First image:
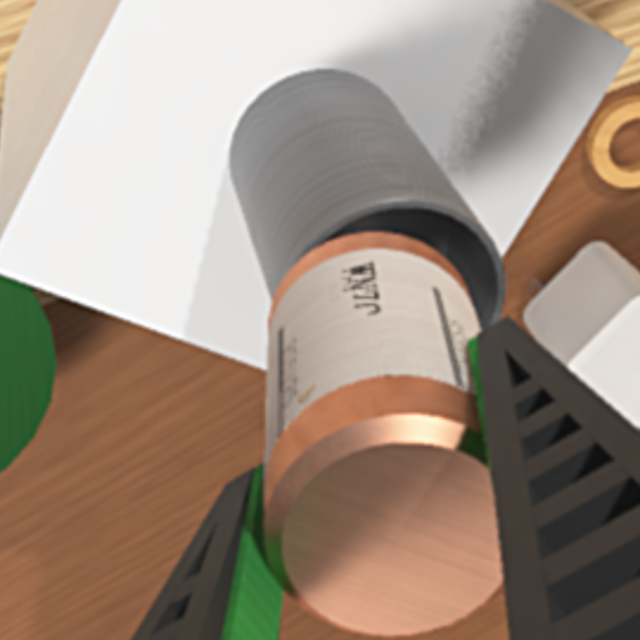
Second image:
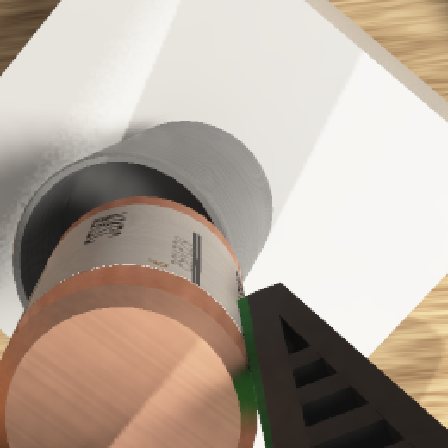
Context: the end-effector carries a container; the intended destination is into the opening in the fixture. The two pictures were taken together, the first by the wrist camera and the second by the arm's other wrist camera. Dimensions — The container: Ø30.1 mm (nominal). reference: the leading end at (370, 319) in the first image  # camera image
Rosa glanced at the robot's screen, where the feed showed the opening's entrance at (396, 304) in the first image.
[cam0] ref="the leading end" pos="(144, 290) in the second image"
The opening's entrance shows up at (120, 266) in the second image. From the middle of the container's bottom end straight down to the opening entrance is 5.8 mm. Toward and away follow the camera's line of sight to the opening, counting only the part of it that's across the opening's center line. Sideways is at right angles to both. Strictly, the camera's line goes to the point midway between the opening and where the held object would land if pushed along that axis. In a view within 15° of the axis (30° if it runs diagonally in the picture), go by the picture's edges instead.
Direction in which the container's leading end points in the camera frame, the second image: [0.05, -0.16, 0.99]
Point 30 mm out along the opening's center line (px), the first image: (453, 415)
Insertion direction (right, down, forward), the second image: [0.21, -0.10, 0.97]
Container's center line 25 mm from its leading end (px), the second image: (134, 344)
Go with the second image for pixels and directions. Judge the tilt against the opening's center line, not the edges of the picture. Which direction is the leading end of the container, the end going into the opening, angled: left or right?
left
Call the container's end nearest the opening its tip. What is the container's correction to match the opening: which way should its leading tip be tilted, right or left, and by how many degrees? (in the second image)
Right, 9.1 degrees
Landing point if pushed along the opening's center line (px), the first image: (361, 300)
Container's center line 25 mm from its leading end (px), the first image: (383, 413)
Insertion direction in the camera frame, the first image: [-0.24, -0.40, 0.88]
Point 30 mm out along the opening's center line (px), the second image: (69, 311)
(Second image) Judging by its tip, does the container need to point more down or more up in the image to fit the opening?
down
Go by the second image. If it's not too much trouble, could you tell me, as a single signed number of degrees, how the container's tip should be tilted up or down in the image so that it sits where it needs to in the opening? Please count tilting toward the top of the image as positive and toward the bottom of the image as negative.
-3.5°
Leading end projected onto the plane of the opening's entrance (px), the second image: (151, 282)
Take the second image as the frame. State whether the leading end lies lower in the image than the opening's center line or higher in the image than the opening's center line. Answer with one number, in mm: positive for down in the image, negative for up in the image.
2.4
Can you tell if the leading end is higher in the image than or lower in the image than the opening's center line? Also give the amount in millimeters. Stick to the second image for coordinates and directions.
2.4 mm lower
